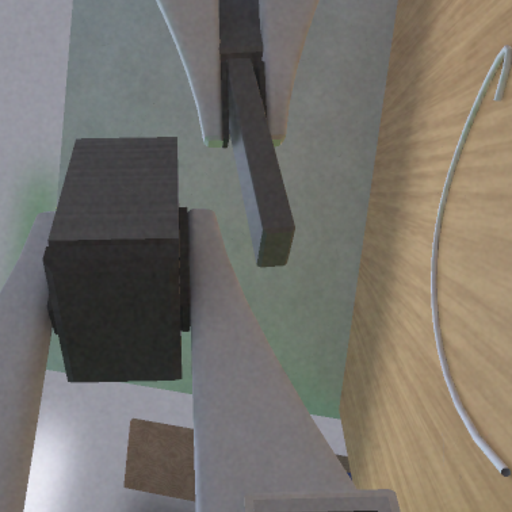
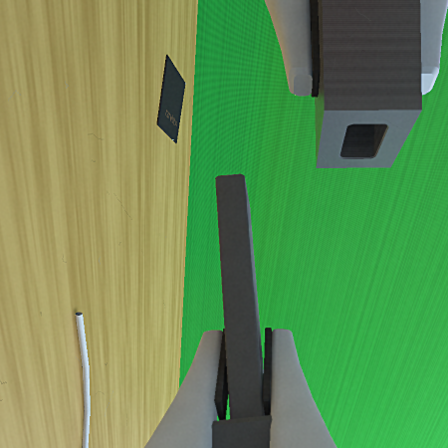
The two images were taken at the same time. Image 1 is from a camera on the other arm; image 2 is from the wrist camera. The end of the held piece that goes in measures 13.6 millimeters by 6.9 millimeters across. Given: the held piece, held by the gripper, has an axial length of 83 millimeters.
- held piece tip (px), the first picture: (276, 250)
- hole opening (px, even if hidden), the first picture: (131, 196)
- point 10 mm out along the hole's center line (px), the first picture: (134, 169)
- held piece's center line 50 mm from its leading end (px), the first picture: (240, 97)
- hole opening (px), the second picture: (362, 142)
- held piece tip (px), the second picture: (233, 190)
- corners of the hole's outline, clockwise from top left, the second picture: (347, 124), (388, 124), (374, 158), (339, 158)
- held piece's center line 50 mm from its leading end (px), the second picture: (247, 389)
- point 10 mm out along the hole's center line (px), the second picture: (362, 190)
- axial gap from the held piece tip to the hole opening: 3.5 mm
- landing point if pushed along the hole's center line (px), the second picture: (233, 176)
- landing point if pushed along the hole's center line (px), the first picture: (278, 260)
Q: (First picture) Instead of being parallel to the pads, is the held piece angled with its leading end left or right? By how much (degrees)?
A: right, 4 degrees
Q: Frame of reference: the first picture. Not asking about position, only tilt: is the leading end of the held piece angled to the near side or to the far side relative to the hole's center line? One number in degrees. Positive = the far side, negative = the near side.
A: 16
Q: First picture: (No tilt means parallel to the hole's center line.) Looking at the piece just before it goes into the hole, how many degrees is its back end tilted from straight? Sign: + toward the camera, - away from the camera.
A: +16°
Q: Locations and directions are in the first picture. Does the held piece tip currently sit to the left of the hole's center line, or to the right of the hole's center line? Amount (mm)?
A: right, 27.9 mm
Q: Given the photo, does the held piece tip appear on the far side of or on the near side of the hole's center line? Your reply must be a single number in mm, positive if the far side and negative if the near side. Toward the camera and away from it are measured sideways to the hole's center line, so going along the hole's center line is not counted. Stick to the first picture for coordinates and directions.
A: 18.6
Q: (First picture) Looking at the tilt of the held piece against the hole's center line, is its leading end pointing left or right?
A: right
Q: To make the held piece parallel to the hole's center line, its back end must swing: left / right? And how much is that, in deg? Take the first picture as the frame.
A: right, 3 degrees
